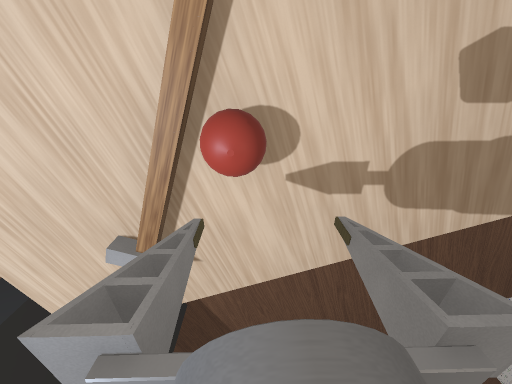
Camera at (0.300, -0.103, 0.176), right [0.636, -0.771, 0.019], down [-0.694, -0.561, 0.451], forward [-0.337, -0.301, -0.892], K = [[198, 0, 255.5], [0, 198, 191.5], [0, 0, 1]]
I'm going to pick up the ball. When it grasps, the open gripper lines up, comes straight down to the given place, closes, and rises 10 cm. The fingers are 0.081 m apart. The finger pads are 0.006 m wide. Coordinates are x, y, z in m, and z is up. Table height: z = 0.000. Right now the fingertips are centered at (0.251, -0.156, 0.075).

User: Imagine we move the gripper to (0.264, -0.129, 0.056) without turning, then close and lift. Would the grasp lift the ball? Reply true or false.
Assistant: false
